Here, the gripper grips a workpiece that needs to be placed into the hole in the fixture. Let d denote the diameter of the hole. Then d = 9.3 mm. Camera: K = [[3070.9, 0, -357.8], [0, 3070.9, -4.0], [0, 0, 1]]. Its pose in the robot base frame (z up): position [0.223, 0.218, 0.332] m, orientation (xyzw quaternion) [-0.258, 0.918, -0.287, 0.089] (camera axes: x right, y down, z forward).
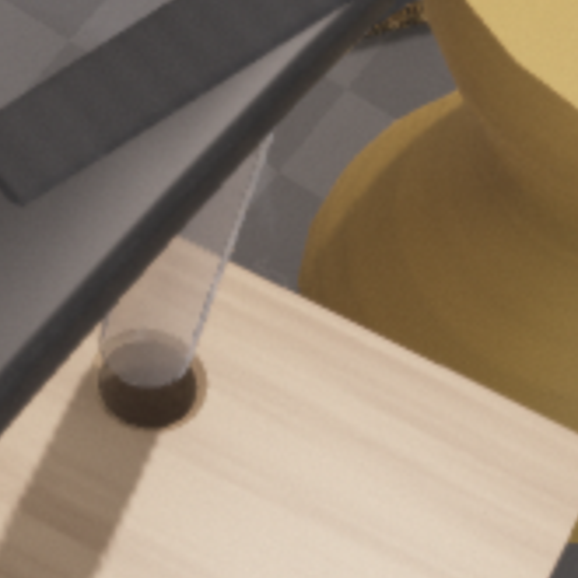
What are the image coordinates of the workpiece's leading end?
(144, 348)
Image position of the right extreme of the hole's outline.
(197, 393)
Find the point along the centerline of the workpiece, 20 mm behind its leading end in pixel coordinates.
(178, 246)
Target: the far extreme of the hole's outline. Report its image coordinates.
(159, 338)
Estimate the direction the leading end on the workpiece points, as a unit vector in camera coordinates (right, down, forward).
[-0.01, 0.54, 0.84]
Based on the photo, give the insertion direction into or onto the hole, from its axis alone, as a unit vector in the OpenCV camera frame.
[0.01, 0.57, 0.82]
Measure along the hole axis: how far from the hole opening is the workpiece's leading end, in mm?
5 mm
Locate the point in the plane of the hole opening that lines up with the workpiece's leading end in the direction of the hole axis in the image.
(137, 375)
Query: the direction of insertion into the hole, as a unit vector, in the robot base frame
[0.00, 0.00, -1.00]
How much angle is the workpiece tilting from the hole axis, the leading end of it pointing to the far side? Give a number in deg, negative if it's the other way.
1.5
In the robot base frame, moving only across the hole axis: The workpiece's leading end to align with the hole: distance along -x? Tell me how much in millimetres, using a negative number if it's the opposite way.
1
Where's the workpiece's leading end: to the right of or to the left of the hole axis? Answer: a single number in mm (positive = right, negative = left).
-1
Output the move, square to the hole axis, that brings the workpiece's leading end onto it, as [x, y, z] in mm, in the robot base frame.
[-1.1, 0.0, 0.0]
